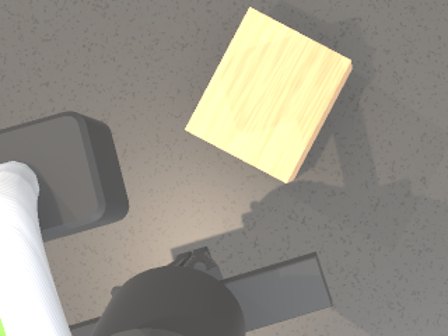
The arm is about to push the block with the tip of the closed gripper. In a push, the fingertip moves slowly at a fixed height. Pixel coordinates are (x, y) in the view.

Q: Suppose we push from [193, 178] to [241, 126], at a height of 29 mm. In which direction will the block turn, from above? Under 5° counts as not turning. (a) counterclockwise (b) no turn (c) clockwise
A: b
